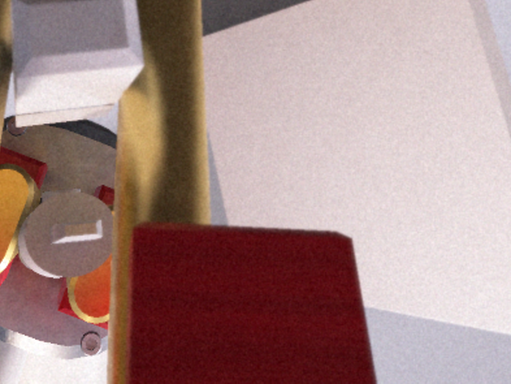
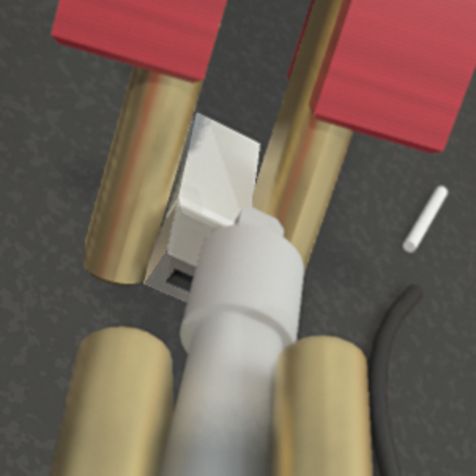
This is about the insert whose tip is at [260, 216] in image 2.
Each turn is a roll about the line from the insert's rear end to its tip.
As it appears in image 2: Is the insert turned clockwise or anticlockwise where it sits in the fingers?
Clockwise

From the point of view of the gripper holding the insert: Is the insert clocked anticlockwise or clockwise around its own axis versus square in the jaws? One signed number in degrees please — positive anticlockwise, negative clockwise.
-24.7
